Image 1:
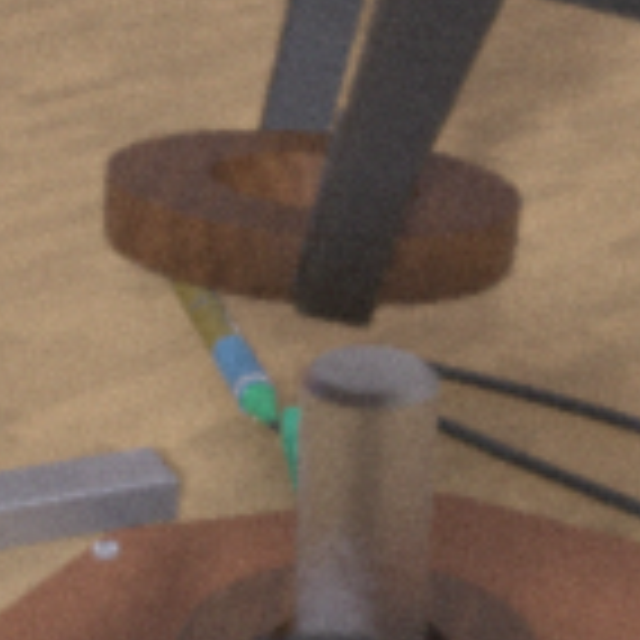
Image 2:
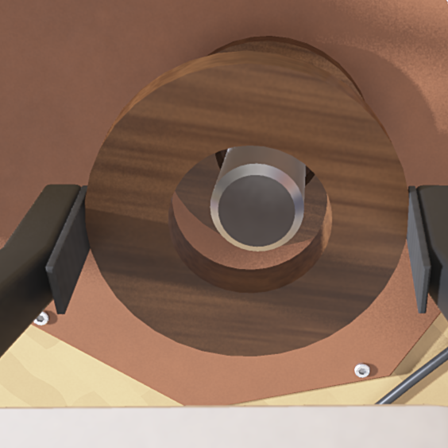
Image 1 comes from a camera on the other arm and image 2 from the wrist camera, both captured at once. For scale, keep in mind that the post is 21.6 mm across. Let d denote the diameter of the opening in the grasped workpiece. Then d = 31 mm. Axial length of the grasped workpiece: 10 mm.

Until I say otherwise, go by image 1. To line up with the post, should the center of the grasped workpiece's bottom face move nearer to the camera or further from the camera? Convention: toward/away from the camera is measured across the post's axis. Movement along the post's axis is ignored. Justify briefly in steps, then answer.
Image 1: leading end at (309, 244), post at (369, 368)
Image 2: leading end at (250, 201), post at (256, 211)
Let g be the gap along the axis, d the offset away from image 1's camera, and s the offset to the right in image 1
s ≈ -9.7 mm
In image 1 it looks 18.0 mm out along the axis: 0.92 g + 0.4 d + 0.01 s = 18.0
In image 2 it looks -1.5 mm across the axis (right is positive): 1.0 d + 0.09 s = -1.5
Solving: g = 19.9 mm, d = -0.6 mm
=> Further
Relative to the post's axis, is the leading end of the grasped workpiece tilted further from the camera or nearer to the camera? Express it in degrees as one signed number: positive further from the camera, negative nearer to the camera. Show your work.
If it were straight, the grasped workpiece would be seen about 69° from end-on
It's seen about 74° from end-on
Its rear end leans 74 - 69 = 5° further from the camera, so its leading end points nearer to the camera
=> -5
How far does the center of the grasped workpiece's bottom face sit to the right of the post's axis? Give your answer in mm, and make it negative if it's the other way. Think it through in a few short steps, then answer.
Leading end at (309, 244), post at (369, 368)
Gap along the axis ≈ 20.0 mm
Pushed straight on, it lands at (306, 368)
Its miss has a component of 63.2 px to the left
Scale that way ≈ 6.51 px/mm
Offset = 63.2 / 6.51 = 9.7 mm
=> -9.7
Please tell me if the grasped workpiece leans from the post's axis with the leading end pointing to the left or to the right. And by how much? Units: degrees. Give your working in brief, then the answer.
Leading end at (309, 244)
10 mm back along its center line: (314, 177)
If it were straight, that would be at (310, 179)
The difference has a component of 3.9 px to the right
At about 6.84 px/mm, that's 3.9 / 6.84 = 0.6 mm
Its rear end leans asin(0.6 / 10) = 3° that way, so its leading end points to the left
=> 3° left
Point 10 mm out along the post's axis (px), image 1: (372, 307)
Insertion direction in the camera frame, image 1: [-0.02, 0.84, 0.55]
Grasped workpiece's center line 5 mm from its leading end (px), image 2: (250, 212)
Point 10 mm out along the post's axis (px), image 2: (253, 227)
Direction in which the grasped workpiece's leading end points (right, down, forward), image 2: [-0.11, -0.42, 0.90]
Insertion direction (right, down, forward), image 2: [-0.03, -0.37, 0.93]
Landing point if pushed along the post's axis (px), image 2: (257, 170)
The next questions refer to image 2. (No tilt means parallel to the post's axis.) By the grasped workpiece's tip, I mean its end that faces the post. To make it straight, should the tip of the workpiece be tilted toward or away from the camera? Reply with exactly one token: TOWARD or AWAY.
AWAY
